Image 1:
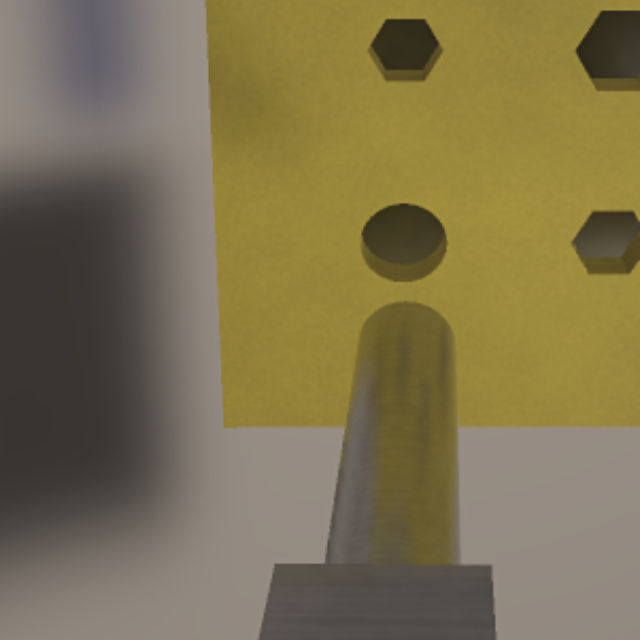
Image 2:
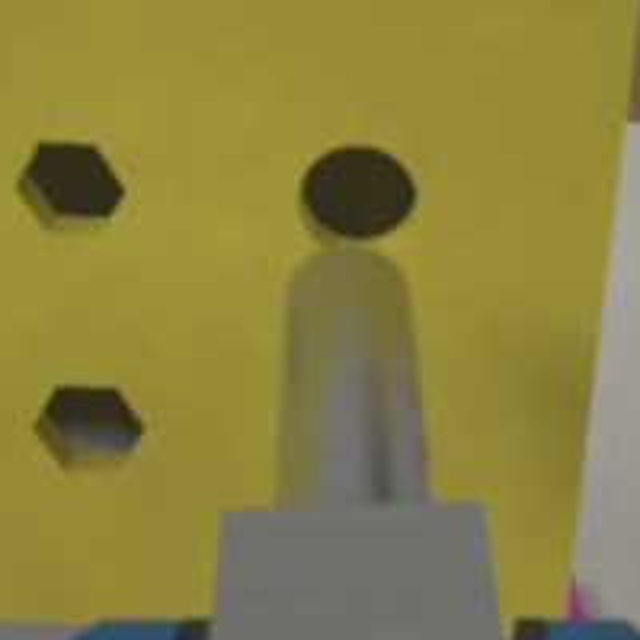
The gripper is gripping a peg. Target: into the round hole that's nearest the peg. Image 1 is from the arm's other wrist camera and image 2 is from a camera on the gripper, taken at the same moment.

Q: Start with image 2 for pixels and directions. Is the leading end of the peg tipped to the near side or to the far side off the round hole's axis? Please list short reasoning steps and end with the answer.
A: Leading end at [347, 294]
30 mm back along its center line: [353, 504]
If it were straight, that would be at [325, 487]
The difference has a component of 14.5 px to the far side
At about 12.61 px/mm, that's 14.5 / 12.61 = 1.1 mm
Its back end leans asin(1.1 / 30) = 2° that way, so its leading end points to the near side
Final answer: near side

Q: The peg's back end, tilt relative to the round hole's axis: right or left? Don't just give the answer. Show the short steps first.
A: Leading end at [347, 294]
30 mm back along its center line: [353, 504]
If it were straight, that would be at [325, 487]
The difference has a component of 29.5 px right
At about 15.07 px/mm, that's 29.5 / 15.07 = 2.0 mm
Its back end leans asin(2.0 / 30) = 4° that way, so its leading end points left
Final answer: right
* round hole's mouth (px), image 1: [403, 243]
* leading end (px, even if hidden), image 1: [407, 338]
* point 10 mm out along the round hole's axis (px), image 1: [405, 284]
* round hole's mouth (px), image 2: [357, 202]
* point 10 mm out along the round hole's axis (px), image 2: [353, 243]
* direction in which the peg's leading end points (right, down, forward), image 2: [-0.06, -0.55, 0.83]
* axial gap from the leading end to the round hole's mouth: 21.0 mm
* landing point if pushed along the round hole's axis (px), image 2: [358, 202]
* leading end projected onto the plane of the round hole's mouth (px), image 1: [403, 243]

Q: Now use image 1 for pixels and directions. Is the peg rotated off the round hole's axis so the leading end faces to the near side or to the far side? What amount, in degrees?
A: far side, 3°
